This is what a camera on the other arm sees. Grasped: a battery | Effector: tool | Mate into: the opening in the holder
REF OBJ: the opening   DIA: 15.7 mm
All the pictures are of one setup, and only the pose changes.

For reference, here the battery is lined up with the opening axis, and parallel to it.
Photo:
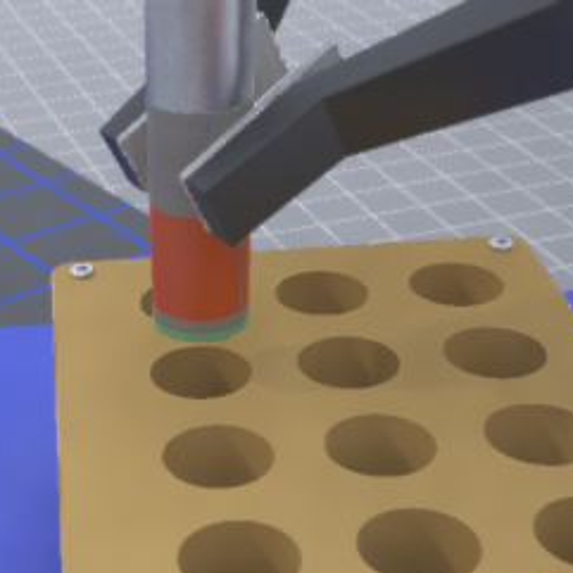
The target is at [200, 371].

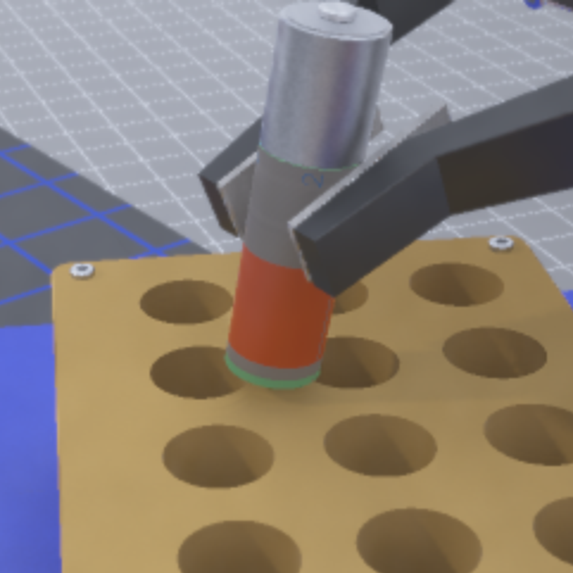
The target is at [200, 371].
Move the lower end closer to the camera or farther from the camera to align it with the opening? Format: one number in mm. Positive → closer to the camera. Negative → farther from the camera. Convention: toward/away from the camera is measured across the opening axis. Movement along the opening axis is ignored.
-2.5
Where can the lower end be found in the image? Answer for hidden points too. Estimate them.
[271, 365]
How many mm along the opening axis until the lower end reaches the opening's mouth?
2.6 mm

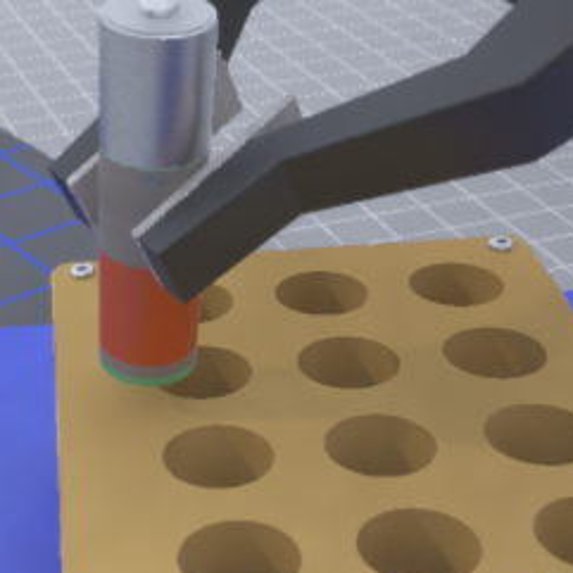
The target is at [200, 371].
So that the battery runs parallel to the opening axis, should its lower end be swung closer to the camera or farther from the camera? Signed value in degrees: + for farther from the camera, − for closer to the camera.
-4.9
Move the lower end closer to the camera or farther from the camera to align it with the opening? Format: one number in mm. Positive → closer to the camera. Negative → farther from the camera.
-6.5
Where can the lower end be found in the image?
[147, 359]
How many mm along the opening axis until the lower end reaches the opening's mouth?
6.2 mm
